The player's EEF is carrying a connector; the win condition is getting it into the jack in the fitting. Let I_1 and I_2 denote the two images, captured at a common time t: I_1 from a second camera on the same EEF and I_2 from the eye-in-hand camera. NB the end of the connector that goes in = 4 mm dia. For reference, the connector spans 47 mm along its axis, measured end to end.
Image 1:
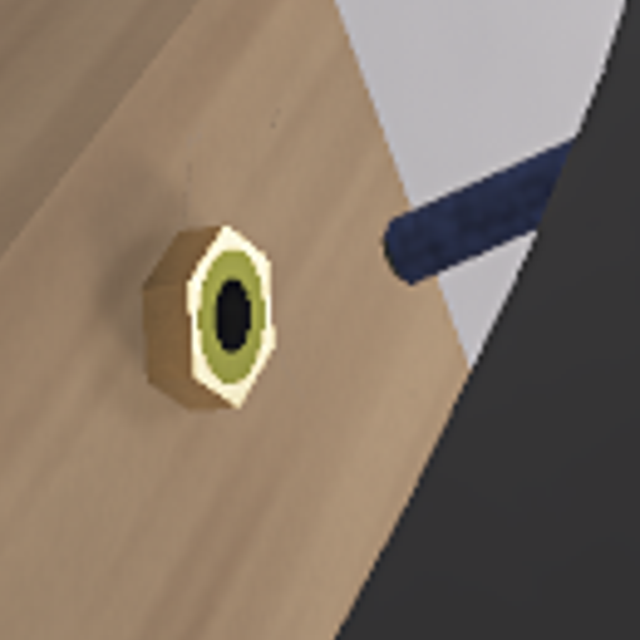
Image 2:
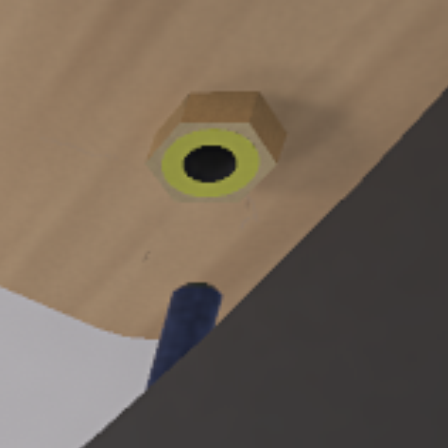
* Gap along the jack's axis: 11.8 mm
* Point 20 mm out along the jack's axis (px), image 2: [144, 355]

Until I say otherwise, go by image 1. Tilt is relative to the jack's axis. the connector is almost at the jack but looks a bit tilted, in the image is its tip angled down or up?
its tip is angled down.

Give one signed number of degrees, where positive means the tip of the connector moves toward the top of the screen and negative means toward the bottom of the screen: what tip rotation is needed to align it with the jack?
16
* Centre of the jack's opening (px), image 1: [232, 315]
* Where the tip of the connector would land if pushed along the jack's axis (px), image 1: [218, 276]
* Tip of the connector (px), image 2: [199, 288]
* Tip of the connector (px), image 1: [393, 256]
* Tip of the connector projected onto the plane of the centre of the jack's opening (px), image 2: [236, 177]
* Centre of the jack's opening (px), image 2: [209, 163]
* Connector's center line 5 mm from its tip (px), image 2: [182, 346]

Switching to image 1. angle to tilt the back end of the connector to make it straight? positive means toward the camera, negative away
+7°

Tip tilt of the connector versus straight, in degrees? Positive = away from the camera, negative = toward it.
-7°

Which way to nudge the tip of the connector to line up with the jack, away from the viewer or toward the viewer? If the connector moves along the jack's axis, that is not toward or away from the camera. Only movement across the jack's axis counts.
Away

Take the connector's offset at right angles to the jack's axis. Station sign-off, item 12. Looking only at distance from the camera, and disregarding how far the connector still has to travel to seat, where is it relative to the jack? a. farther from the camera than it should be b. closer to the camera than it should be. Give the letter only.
b

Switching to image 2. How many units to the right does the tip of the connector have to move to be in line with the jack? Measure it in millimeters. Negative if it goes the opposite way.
-2.5
